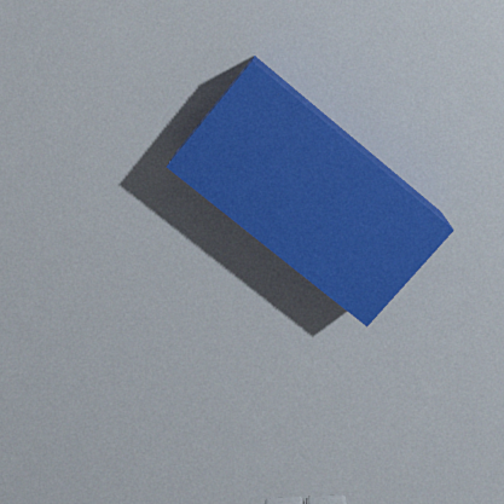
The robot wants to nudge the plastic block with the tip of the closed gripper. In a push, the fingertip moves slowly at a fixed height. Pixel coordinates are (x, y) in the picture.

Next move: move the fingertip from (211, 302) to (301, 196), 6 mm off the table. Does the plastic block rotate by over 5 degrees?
No
